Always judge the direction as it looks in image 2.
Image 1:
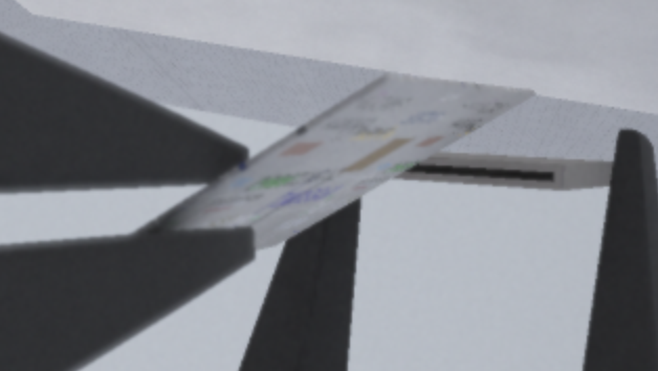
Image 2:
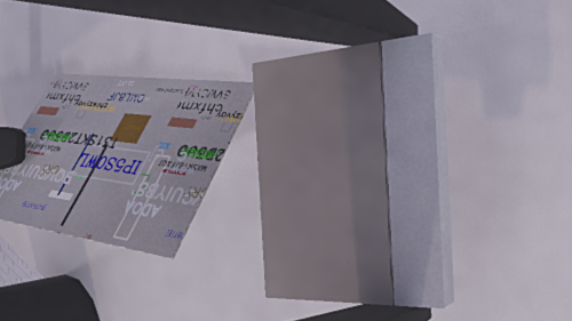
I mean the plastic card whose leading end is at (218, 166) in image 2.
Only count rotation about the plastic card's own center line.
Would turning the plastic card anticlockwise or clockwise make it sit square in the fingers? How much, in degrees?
Anticlockwise, 26°
